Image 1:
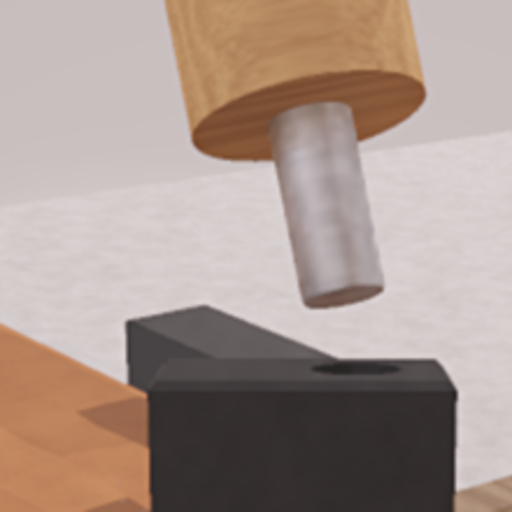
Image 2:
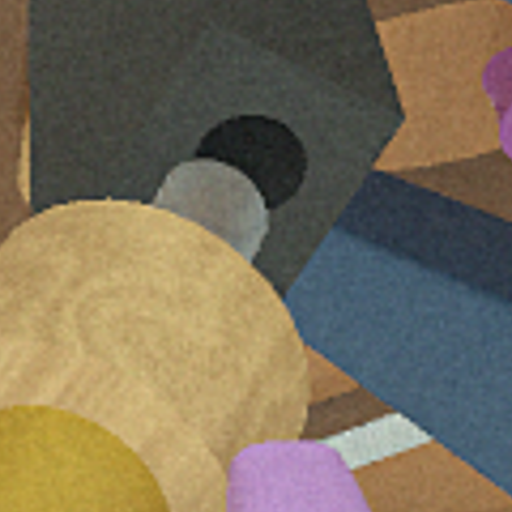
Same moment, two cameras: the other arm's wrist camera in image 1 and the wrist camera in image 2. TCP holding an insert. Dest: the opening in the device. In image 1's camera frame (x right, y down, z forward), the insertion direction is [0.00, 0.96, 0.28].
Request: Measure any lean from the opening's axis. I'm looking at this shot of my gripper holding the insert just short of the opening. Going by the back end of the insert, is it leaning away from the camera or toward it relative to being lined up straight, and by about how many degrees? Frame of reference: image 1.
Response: Away from the camera, 18.2°
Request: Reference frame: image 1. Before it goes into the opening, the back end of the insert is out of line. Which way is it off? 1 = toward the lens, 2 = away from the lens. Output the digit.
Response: 2
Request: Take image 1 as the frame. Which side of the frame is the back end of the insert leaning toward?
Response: Left
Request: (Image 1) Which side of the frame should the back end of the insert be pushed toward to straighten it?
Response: Right
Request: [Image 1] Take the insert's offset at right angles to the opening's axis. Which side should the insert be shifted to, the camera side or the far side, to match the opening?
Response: The camera side, 2.9 mm.
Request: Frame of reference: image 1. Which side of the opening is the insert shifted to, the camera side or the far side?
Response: The far side, 2.9 mm.
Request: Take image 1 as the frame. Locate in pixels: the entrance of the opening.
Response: (356, 368)
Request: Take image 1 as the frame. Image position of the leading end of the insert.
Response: (344, 297)
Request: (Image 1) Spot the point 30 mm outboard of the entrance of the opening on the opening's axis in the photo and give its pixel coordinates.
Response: (359, 15)
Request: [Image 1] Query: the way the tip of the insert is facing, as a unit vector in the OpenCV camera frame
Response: [0.19, 0.98, -0.04]
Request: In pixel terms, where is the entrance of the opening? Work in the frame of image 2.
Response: (249, 165)
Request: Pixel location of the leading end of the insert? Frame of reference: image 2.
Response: (214, 206)
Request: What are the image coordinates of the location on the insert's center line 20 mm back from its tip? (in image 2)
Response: (123, 384)
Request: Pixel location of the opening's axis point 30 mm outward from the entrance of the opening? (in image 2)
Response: (303, 445)
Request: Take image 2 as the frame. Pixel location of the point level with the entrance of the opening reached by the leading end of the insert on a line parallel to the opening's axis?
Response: (207, 158)
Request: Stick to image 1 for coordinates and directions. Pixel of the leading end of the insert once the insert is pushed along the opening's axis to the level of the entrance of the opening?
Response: (343, 364)
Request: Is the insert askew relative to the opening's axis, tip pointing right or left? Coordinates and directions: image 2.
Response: right
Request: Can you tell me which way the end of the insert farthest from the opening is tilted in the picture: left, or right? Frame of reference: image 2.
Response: Left
